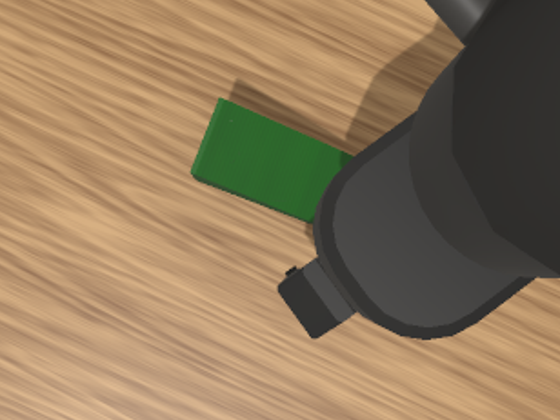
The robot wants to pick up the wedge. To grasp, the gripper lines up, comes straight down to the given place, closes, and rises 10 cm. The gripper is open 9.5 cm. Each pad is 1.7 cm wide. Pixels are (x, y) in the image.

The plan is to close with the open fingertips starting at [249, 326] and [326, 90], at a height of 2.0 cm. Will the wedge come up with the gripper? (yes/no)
yes
